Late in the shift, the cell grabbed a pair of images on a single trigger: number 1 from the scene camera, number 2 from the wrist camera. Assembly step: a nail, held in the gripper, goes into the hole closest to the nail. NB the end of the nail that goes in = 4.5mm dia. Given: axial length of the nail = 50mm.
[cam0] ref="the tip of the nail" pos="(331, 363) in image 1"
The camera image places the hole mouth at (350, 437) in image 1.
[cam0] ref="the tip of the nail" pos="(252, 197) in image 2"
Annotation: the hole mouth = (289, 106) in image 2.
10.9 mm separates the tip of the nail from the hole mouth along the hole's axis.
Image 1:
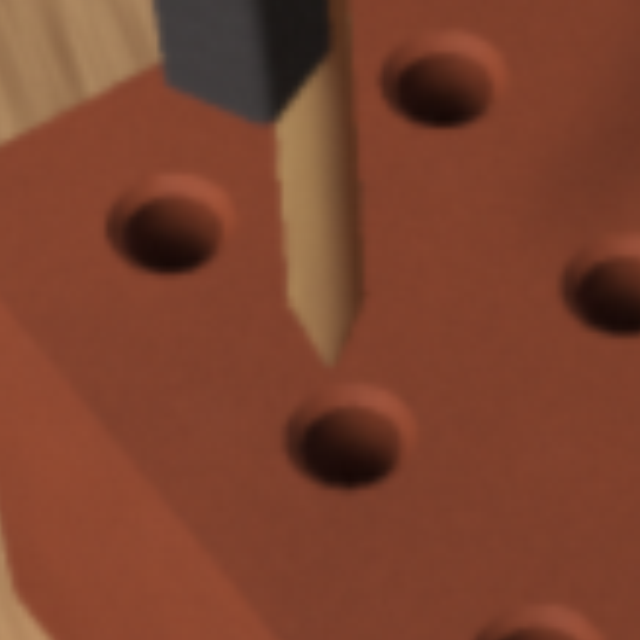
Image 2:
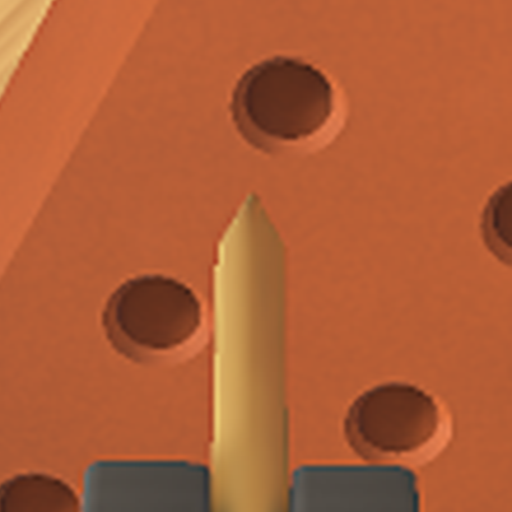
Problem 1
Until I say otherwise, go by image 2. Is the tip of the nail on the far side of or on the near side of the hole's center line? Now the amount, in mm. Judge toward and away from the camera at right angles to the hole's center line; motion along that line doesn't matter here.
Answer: far side, 1.0 mm

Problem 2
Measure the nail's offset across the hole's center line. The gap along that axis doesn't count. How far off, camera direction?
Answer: 1.0 mm too far from the camera.

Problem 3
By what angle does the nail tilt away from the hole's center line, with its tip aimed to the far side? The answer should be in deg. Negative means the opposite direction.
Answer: -2

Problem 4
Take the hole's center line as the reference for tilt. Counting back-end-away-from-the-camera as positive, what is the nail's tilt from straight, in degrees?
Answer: 2 degrees

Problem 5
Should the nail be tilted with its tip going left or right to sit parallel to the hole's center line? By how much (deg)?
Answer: 0°

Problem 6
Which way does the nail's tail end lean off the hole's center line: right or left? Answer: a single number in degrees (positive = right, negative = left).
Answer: 0

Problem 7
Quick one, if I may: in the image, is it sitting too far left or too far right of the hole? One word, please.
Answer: left
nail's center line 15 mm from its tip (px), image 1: (321, 205)
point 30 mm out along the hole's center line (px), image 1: (312, 117)
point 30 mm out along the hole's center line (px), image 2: (291, 341)
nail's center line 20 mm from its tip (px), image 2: (250, 374)
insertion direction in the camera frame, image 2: [-0.03, -0.54, 0.84]
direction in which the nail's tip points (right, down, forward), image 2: [-0.03, -0.57, 0.82]
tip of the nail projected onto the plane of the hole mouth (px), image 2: (253, 119)
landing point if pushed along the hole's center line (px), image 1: (345, 472)

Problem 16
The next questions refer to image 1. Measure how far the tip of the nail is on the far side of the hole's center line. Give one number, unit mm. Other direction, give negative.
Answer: -2.7

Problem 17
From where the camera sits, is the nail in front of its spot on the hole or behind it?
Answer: in front
